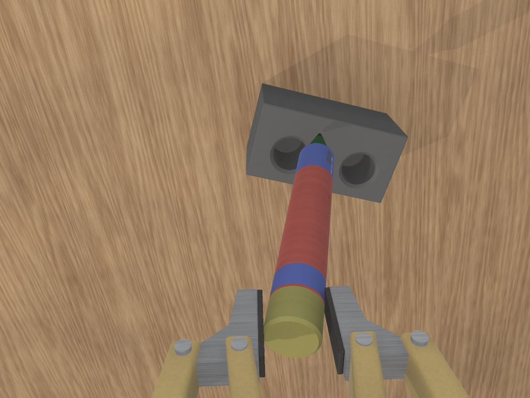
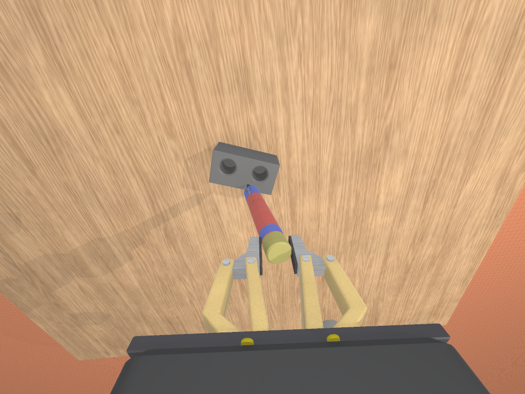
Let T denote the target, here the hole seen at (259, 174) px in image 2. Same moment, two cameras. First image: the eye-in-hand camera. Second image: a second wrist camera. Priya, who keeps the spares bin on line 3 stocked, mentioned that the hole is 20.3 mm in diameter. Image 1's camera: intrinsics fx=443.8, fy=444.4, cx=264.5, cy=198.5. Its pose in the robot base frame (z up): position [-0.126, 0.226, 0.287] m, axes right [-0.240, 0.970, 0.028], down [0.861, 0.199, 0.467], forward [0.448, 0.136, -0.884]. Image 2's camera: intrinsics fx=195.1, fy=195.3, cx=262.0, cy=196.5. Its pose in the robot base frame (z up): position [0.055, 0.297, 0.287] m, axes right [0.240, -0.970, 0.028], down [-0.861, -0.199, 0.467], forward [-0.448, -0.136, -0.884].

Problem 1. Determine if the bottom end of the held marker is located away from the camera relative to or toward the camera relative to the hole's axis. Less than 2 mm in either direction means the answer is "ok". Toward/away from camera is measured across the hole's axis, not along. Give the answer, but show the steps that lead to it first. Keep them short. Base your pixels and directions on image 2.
Image 2: leading end at (247, 184), hole at (259, 174)
Image 1: leading end at (319, 134), hole at (290, 155)
Let g be the gap along the axis, d the offset away from image 2's camera, and s the offset to the right in image 2
s ≈ -15.3 mm
In image 2 it looks 13.0 mm out along the axis: 0.36 g + 0.93 d + 0.08 s = 13.0
In image 1 it looks -8.1 mm out along the axis: 0.39 g - 0.89 d - 0.24 s = -8.1
Solving: g = 2.5 mm, d = 14.3 mm
So: away
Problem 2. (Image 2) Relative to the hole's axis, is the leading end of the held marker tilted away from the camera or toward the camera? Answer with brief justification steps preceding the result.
Leading end at (247, 184)
50 mm back along its center line: (254, 199)
If it were straight, that would be at (246, 203)
The difference has a component of 3.9 px toward the camera
At about 0.79 px/mm, that's 3.9 / 0.79 = 4.9 mm
Its rear end leans asin(4.9 / 50) = 6° that way, so its leading end points away from the camera
So: away
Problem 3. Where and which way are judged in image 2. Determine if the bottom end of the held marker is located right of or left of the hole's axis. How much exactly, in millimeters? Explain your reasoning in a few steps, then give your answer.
Leading end at (247, 184), hole at (259, 174)
Gap along the axis ≈ 2.5 mm
Pushed straight in, it lands at (247, 184)
Its miss has a component of 11.5 px left
Scale that way ≈ 0.75 px/mm
Offset = 11.5 / 0.75 = 15.3 mm
So: left, 15.3 mm
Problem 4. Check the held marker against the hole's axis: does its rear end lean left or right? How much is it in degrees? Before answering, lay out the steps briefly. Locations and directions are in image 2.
Leading end at (247, 184)
50 mm back along its center line: (254, 199)
If it were straight, that would be at (246, 203)
The difference has a component of 8.2 px right
At about 0.9 px/mm, that's 8.2 / 0.9 = 9.1 mm
Its rear end leans asin(9.1 / 50) = 10° that way, so its leading end points left
So: right, 10°
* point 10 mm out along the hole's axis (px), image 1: (291, 162)
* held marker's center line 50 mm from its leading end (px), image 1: (313, 179)
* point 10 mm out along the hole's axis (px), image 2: (259, 177)
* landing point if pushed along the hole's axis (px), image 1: (319, 133)
